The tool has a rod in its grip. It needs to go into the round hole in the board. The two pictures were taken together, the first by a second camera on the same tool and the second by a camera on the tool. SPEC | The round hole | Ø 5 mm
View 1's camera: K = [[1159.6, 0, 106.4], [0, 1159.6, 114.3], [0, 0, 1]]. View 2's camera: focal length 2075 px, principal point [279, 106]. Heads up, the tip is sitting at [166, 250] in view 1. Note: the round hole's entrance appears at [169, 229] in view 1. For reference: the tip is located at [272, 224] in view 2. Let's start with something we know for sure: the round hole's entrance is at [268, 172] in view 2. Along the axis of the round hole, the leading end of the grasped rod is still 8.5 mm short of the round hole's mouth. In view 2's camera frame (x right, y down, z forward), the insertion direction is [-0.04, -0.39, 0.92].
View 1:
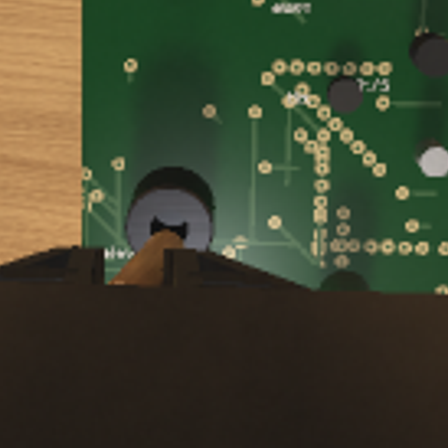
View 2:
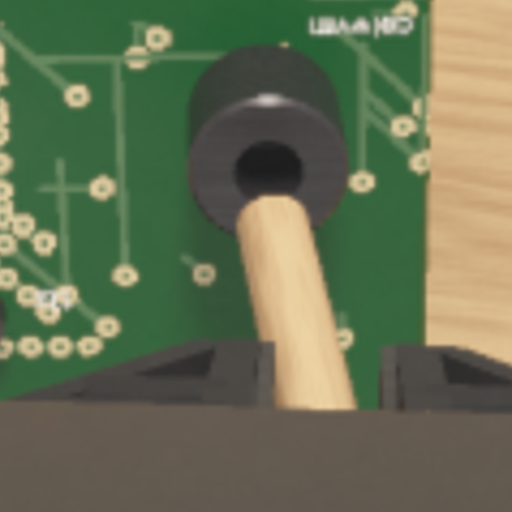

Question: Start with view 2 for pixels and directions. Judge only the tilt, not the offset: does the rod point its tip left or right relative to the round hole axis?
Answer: left
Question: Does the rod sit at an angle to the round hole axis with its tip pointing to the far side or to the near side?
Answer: near side
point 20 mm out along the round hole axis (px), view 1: [160, 281]
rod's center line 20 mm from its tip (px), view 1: [138, 284]
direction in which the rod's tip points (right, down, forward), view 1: [0.19, -0.06, 0.98]
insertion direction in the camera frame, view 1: [0.10, -0.20, 0.98]
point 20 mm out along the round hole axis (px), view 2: [280, 307]
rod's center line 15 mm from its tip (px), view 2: [304, 360]
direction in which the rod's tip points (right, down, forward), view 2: [-0.13, -0.50, 0.85]
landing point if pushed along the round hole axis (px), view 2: [267, 172]
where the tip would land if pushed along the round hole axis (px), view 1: [169, 229]
